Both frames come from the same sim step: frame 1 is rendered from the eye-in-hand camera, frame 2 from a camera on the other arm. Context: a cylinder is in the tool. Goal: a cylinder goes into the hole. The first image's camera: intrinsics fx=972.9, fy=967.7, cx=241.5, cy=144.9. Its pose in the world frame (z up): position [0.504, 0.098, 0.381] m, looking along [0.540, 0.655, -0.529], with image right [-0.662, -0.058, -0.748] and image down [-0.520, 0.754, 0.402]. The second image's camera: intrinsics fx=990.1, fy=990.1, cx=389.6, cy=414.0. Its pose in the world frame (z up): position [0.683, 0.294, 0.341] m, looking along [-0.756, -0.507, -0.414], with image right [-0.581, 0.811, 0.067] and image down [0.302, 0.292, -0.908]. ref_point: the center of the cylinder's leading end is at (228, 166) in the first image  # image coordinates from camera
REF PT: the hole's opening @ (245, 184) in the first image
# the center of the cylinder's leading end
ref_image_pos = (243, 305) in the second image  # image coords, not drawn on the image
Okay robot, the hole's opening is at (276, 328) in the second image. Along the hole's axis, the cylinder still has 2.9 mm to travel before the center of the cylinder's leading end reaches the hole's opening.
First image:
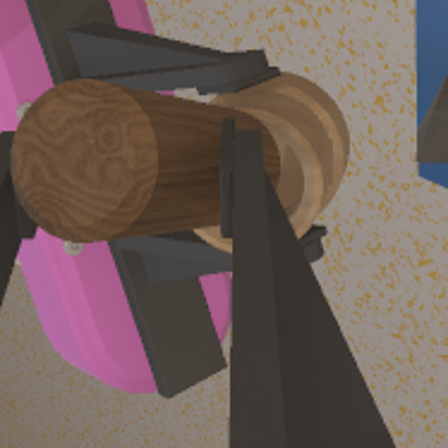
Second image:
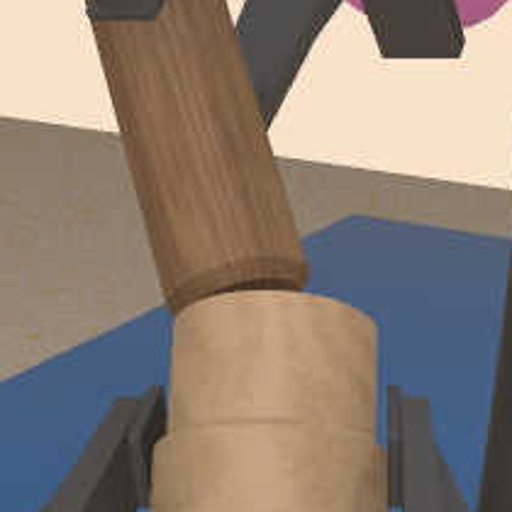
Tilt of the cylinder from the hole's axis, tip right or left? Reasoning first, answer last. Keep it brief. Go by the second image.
Tip at (243, 305)
30 mm back along its center line: (187, 110)
If it were straight, that would be at (252, 106)
The difference has a component of 64.7 px left
At about 7.28 px/mm, that's 64.7 / 7.28 = 8.9 mm
Its rear end leans asin(8.9 / 30) = 17° that way, so its tip points right
=> Right
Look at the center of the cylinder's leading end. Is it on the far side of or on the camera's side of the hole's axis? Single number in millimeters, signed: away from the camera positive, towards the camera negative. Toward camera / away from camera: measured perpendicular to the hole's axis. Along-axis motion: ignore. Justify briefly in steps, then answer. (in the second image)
The second image: tip at (243, 305), hole at (276, 328)
The first image: tip at (228, 166), hole at (245, 184)
Let g be the gap along the axis, d the offset away from the second image's camera, and s the offset to the right in the second image
s ≈ -4.4 mm
In the second image it looks 2.9 mm out along the axis: 0.93 g - 0.36 d - 0.01 s = 2.9
In the first image it looks -0.7 mm out along the axis: 0.35 g - 0.81 d + 0.48 s = -0.7
Solving: g = 2.9 mm, d = -0.5 mm
=> -0.5
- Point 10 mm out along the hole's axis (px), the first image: (232, 201)
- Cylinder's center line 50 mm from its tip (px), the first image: (89, 161)
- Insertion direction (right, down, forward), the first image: [0.21, -0.25, 0.95]
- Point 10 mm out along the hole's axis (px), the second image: (278, 259)
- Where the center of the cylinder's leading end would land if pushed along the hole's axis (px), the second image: (242, 325)
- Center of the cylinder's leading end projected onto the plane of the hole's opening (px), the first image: (232, 161)
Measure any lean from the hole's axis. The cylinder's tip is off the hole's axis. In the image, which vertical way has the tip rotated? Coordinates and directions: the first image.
Down
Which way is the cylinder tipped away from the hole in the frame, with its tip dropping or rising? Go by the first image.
dropping
